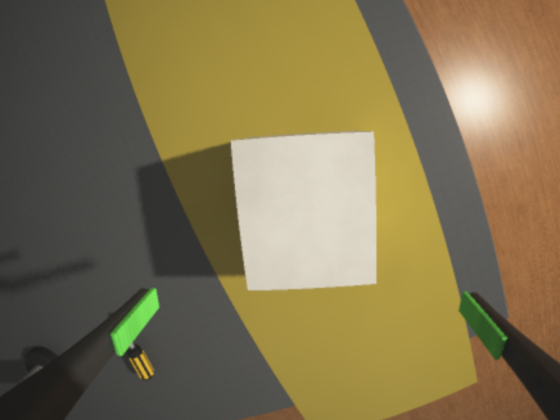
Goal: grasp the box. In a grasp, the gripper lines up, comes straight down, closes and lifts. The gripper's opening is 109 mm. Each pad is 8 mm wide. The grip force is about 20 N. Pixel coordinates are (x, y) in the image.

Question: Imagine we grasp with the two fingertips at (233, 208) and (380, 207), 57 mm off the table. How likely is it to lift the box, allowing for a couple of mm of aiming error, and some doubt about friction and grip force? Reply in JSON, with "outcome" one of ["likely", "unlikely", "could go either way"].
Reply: {"outcome": "likely"}
